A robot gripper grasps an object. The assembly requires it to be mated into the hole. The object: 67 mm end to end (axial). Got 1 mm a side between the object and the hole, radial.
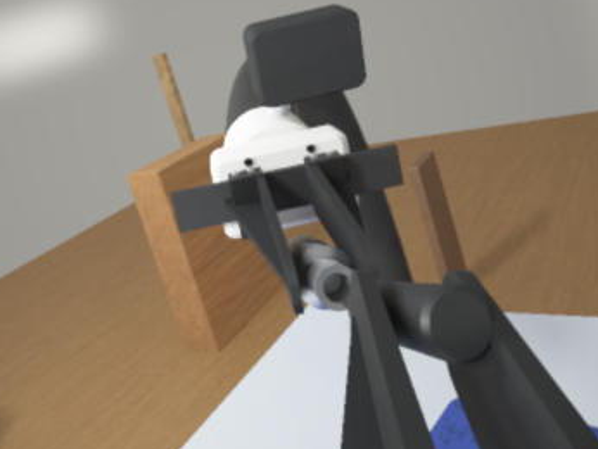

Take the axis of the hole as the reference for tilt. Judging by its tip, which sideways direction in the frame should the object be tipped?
Right
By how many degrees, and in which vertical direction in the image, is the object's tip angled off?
6° down
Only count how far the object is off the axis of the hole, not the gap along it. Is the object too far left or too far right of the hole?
left
